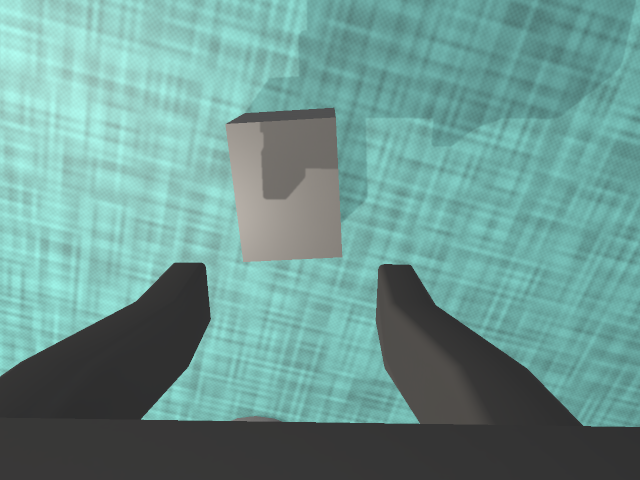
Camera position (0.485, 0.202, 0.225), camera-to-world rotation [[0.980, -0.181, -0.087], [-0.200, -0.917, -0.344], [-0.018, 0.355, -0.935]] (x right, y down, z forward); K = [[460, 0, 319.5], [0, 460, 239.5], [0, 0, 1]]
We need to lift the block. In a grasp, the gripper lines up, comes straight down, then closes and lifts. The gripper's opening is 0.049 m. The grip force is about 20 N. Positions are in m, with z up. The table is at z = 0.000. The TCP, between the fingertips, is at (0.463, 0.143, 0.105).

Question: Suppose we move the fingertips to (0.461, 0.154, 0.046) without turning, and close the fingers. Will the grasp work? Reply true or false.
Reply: false

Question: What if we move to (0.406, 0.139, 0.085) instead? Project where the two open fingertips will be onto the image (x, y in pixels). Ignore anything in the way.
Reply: (69, 303) and (210, 304)

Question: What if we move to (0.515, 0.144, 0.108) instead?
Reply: (386, 261) and (565, 263)

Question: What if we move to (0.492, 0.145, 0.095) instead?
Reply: (306, 253) and (467, 255)

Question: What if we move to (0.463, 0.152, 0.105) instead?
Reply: (199, 265) and (371, 266)

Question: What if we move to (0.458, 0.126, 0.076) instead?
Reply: (227, 298) and (362, 300)

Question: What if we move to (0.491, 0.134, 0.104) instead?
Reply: (307, 300) and (474, 301)

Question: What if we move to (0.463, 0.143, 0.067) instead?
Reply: (233, 245) and (366, 246)

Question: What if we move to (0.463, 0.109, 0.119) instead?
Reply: (230, 415) and (399, 418)
